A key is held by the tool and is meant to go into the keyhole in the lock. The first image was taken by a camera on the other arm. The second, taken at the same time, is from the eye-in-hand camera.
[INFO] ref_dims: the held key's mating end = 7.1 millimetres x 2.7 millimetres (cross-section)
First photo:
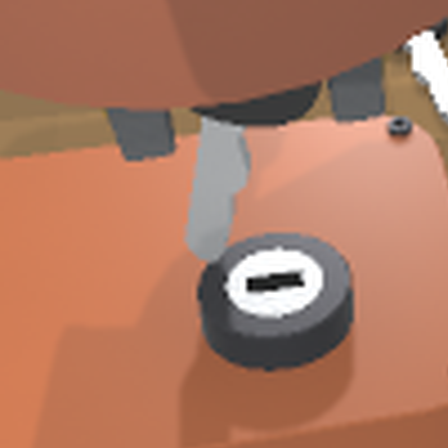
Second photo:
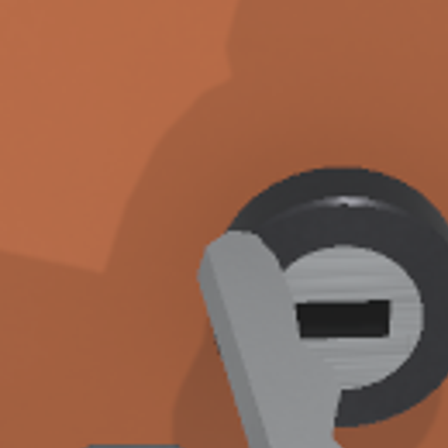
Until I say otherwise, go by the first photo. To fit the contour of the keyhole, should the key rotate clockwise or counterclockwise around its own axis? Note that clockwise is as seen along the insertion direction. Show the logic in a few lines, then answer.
Across its tip, its midline runs from (202, 252) to (217, 255)
Matched to the keyhole, that would run from (202, 254) to (217, 254)
So it's rolled about 17° clockwise
Answer: counterclockwise

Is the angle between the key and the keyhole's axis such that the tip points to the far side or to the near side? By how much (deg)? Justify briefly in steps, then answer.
Tip at (209, 254)
20 mm back along its center line: (225, 158)
If it were straight, that would be at (195, 144)
The difference has a component of 13.3 px to the near side
At about 4.78 px/mm, that's 13.3 / 4.78 = 2.8 mm
Its rear end leans asin(2.8 / 20) = 8° that way, so its tip points to the far side
Answer: far side, 8°

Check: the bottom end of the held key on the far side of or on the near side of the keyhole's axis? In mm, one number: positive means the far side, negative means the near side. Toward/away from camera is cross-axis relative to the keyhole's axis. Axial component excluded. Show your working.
The first photo: tip at (209, 254), keyhole at (275, 282)
The second photo: tip at (237, 246), keyhole at (342, 319)
Let g be the gap along the axis, d the offset away from the first photo's camera, and s the offset to the right in the first photo
s ≈ -8.4 mm
In the first photo it looks 5.0 mm out along the axis: 0.72 g + 0.69 d + 0.02 s = 5.0
In the second photo it looks -6.7 mm out along the axis: 0.47 g - 0.88 d + 0.11 s = -6.7
Solving: g = 0.6 mm, d = 6.9 mm
Answer: 6.9

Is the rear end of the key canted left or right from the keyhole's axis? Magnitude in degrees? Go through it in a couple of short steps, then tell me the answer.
Tip at (209, 254)
20 mm back along its center line: (225, 158)
If it were straight, that would be at (195, 144)
The difference has a component of 28.1 px right
At about 7.71 px/mm, that's 28.1 / 7.71 = 3.6 mm
Its rear end leans asin(3.6 / 20) = 10° that way, so its tip points left
Answer: right, 10°

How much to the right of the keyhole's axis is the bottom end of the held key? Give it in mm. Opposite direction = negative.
-8.4

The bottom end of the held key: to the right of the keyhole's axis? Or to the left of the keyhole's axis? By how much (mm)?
left, 8.4 mm

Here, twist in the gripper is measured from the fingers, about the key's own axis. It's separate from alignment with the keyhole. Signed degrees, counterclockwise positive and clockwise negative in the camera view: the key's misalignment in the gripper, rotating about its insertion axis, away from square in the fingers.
-19°
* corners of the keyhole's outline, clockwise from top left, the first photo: (245, 278), (301, 269), (304, 286), (247, 294)
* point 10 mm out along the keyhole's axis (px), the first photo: (269, 229)
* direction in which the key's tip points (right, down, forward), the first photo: [-0.26, 0.70, 0.66]
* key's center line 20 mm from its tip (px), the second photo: (292, 402)
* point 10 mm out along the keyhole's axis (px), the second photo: (350, 381)
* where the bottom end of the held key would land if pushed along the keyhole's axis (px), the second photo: (237, 243)
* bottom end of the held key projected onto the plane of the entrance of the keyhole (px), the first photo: (210, 256)
